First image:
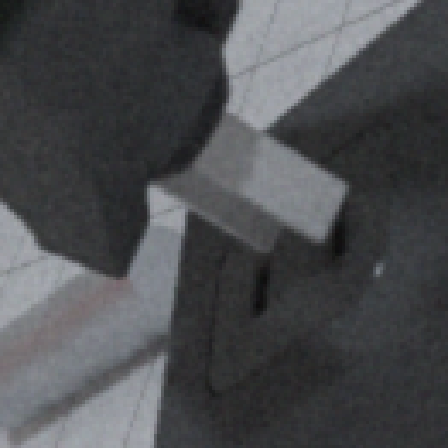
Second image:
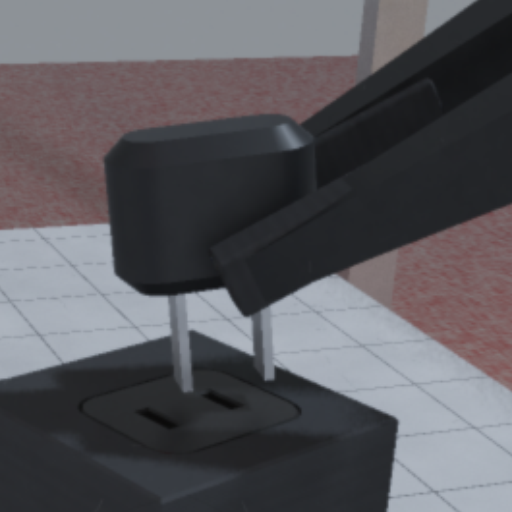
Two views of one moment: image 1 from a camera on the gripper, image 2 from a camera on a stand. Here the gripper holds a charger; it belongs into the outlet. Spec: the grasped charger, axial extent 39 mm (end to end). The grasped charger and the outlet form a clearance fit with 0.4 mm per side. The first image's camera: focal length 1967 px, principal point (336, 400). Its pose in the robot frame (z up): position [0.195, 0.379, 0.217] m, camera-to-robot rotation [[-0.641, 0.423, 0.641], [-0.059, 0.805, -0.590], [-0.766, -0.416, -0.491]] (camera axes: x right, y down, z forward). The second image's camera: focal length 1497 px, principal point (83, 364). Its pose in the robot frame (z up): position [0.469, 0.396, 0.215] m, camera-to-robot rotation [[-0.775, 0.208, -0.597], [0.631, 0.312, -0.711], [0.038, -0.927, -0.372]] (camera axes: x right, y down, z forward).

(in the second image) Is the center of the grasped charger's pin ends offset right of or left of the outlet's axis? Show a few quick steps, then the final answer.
Tip at (224, 380), outlet at (190, 408)
Gap along the axis ≈ 3.4 mm
Pushed straight in, it lands at (222, 401)
Its miss has a component of 31.8 px right
Scale that way ≈ 6.57 px/mm
Offset = 31.8 / 6.57 = 4.8 mm
Answer: Right
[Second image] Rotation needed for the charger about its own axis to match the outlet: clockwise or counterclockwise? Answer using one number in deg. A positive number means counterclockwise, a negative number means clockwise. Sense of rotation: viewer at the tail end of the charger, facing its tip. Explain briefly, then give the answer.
Across its tip, its midline runs from (178, 387) to (269, 374)
Matched to the outlet, that would run from (190, 394) to (257, 367)
So it's rolled about 30° clockwise
Answer: 30
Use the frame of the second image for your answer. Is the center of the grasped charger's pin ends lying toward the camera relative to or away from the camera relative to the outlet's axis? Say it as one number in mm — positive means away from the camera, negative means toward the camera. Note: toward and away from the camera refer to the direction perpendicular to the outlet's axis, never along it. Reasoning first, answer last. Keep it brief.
The second image: tip at (224, 380), outlet at (190, 408)
The first image: tip at (308, 222), outlet at (297, 259)
Let g be the gap along the axis, d the offset away from the second image's camera, and s the offset to the right in the second image
s ≈ 4.8 mm
In the second image it looks 4.6 mm out along the axis: 0.92 g + 0.4 d = 4.6
In the first image it looks -3.8 mm across the axis (down is positive): -1.0 d - 0.02 s = -3.8
Solving: g = 3.4 mm, d = 3.7 mm
Answer: 3.7
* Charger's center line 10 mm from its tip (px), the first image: (226, 172)
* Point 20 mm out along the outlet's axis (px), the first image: (141, 168)
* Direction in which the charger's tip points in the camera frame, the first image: [0.81, 0.46, 0.37]
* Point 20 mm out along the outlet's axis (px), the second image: (199, 283)
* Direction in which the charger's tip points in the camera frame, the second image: [0.10, 0.93, 0.35]
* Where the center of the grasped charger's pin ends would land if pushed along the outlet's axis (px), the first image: (334, 238)
